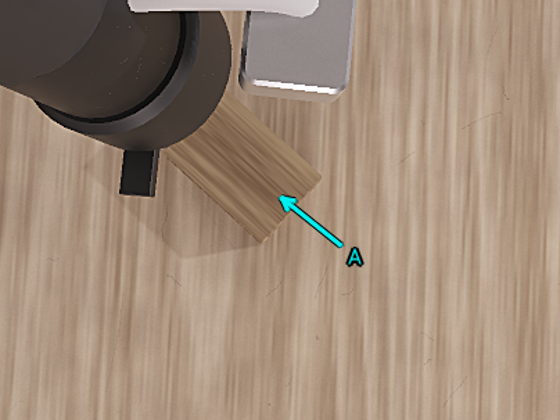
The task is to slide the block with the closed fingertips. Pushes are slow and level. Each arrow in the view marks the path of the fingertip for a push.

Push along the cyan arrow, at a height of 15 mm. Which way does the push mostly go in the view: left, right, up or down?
left

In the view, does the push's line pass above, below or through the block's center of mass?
Through it

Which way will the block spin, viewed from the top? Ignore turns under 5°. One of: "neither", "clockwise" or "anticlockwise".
neither
